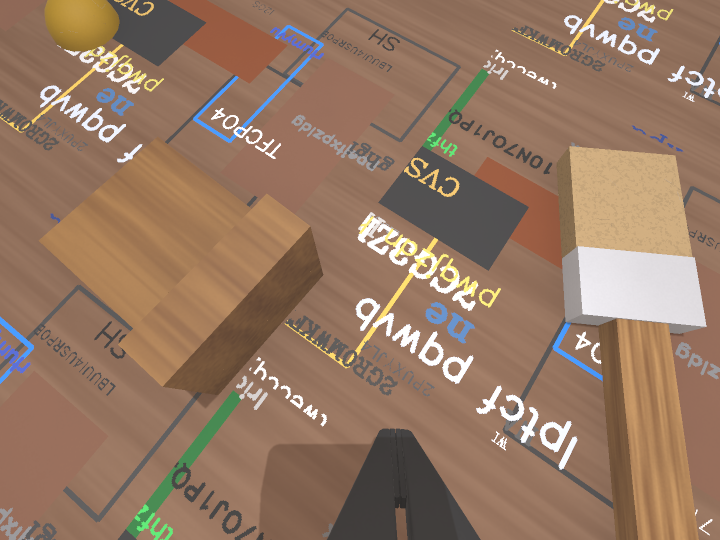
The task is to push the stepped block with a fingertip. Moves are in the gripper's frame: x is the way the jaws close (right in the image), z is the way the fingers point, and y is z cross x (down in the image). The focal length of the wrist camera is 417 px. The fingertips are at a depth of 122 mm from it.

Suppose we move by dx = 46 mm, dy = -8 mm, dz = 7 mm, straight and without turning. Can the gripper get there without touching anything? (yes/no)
yes

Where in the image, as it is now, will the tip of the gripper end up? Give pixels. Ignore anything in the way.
(546, 399)

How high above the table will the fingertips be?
25 mm

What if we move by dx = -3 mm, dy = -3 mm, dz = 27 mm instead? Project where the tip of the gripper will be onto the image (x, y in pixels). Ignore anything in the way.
(381, 367)

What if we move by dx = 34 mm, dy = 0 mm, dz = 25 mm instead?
(487, 381)
